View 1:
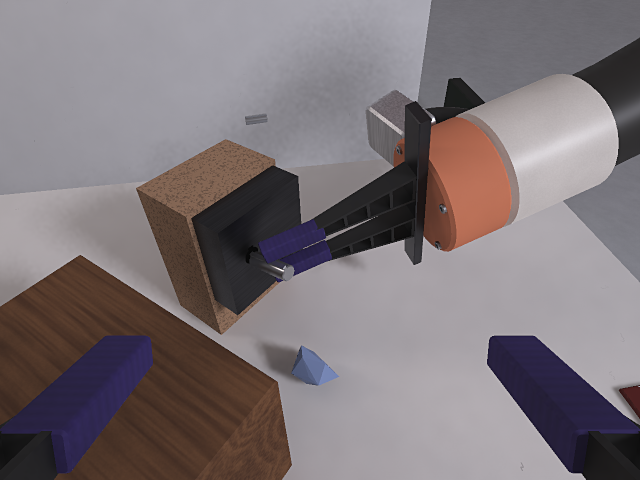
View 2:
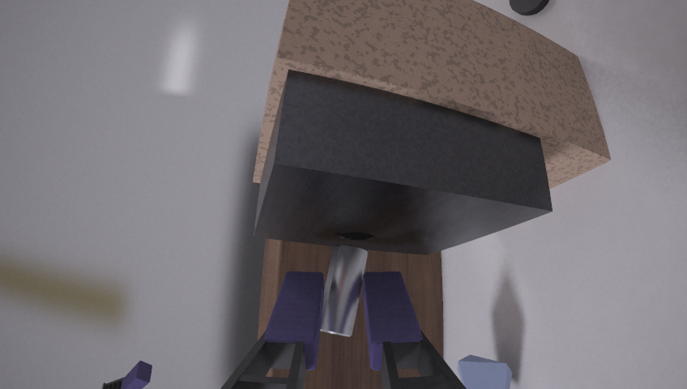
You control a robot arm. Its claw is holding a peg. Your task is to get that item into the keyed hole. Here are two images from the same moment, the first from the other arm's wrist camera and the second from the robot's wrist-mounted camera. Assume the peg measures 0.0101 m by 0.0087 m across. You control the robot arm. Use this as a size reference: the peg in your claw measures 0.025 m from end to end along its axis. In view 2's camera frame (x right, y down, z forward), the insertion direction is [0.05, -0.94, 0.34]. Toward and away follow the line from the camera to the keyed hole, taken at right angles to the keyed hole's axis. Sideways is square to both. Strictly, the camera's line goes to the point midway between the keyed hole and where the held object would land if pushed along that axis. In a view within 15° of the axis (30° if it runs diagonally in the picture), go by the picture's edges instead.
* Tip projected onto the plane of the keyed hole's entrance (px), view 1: x=250, y=256
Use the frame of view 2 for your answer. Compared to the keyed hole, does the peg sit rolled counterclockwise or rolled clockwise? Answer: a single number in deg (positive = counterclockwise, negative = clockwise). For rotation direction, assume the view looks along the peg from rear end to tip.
17.3
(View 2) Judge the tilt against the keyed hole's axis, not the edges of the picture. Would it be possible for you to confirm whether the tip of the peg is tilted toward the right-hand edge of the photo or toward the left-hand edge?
It is tilted toward the right-hand edge.
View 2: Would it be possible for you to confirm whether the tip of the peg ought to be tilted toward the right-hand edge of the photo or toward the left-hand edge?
It ought to be tilted toward the left-hand edge.
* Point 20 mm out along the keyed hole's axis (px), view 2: x=354, y=305
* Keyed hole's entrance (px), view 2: x=356, y=236
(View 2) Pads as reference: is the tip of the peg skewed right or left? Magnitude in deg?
Right, 11.5°
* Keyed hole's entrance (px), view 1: x=252, y=255
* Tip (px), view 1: x=254, y=258
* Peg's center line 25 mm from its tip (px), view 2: x=336, y=332
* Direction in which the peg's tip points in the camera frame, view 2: [0.20, -0.91, 0.38]
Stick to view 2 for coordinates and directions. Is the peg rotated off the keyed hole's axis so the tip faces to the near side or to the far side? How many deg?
Far side, 3.0°
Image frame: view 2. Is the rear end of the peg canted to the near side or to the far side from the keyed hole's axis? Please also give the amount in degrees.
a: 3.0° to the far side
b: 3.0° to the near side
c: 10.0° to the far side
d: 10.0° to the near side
b
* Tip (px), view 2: x=353, y=248
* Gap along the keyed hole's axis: 3.4 mm
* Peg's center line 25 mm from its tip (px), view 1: x=288, y=273
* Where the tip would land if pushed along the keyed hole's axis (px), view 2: x=354, y=237
